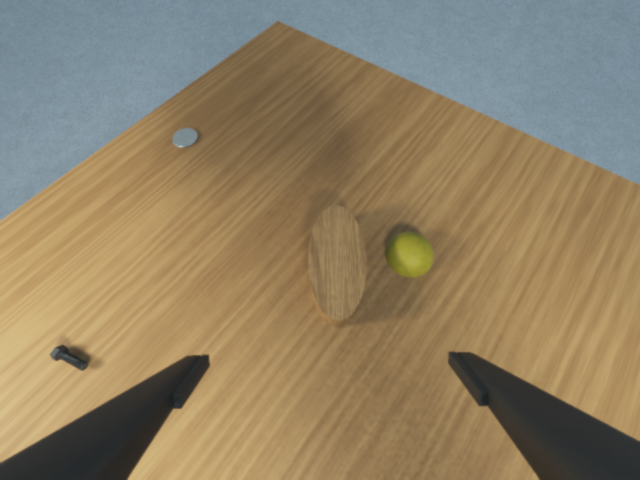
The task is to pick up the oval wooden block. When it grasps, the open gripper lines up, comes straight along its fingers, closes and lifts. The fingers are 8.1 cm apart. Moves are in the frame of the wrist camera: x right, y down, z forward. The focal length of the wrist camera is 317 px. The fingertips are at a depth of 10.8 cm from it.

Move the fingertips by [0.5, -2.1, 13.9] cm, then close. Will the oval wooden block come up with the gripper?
Yes

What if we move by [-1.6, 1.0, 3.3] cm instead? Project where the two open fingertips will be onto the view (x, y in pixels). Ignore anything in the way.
[200, 354] and [382, 352]
